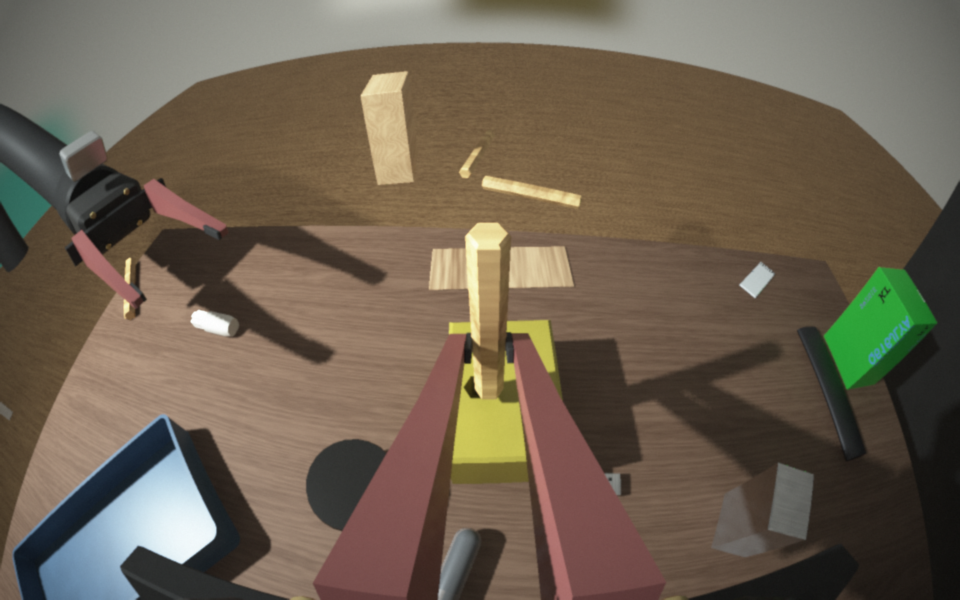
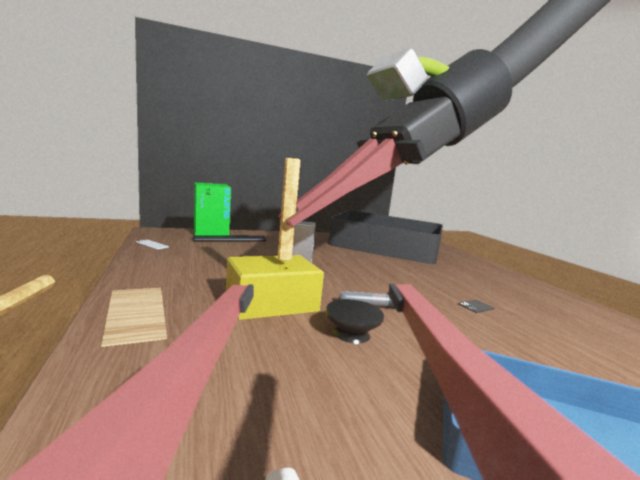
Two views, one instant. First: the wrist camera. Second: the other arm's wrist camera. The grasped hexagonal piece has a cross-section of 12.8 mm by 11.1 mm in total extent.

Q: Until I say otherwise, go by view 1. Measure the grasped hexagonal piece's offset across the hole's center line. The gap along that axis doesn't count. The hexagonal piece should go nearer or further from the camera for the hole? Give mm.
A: Further, 4.9 mm.
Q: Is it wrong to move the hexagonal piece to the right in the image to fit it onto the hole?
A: Yes
